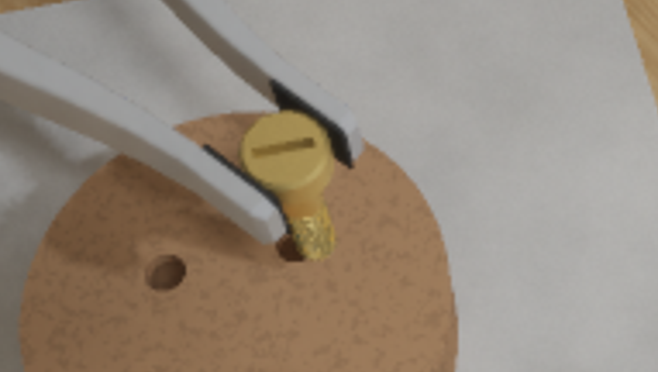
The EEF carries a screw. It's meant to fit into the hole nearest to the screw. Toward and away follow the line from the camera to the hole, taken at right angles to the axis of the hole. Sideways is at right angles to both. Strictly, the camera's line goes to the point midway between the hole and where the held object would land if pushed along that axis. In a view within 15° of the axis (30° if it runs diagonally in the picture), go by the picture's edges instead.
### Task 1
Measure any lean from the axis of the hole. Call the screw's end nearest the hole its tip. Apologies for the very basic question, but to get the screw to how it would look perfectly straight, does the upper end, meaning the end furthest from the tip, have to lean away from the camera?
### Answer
Yes

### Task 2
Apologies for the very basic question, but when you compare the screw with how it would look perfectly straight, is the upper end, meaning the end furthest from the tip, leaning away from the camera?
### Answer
No

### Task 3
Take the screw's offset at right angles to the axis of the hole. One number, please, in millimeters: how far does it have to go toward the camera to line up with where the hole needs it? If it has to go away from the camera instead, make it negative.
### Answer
-6.7 mm

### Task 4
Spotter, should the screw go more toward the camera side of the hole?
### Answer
No

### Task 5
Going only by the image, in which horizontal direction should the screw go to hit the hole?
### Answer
Leftward
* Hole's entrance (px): (296, 244)
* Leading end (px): (317, 243)
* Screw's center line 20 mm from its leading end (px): (301, 200)
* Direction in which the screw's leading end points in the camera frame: [-0.06, 0.40, 0.91]
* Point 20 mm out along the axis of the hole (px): (278, 201)
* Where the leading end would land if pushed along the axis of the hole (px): (325, 264)
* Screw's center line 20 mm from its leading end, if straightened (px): (299, 198)
